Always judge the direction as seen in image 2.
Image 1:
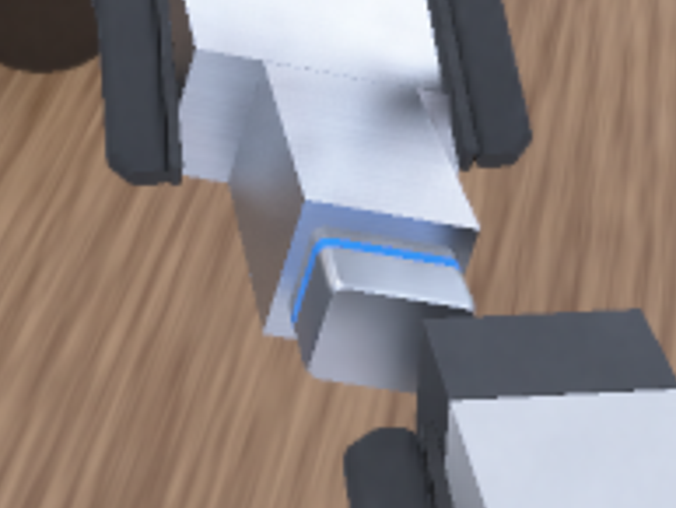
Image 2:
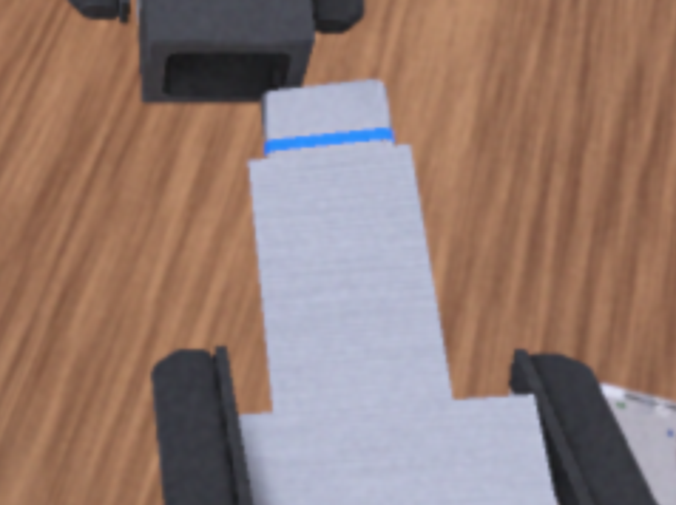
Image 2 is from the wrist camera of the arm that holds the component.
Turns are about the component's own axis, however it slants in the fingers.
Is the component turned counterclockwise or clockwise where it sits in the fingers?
Counterclockwise
